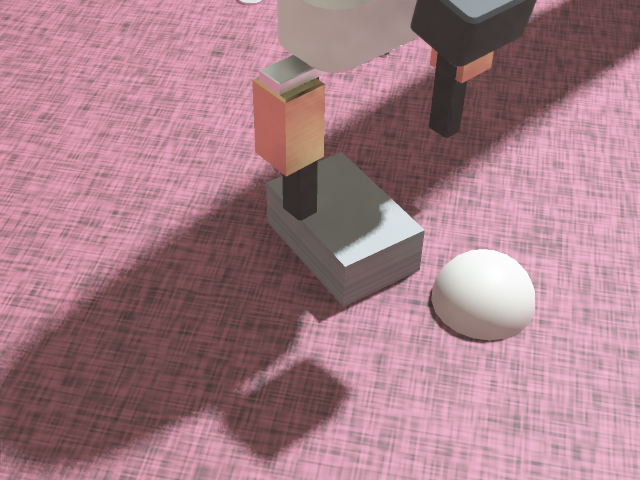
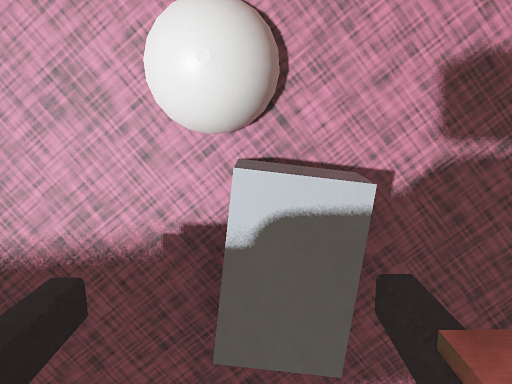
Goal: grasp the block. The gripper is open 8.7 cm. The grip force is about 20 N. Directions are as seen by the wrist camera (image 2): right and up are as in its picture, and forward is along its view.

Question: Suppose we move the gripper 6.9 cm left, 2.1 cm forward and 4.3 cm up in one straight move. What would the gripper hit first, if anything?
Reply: The block

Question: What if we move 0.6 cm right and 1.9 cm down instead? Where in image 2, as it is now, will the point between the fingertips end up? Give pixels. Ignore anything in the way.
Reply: [248, 358]

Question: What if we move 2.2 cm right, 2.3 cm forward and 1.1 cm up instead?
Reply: [295, 247]
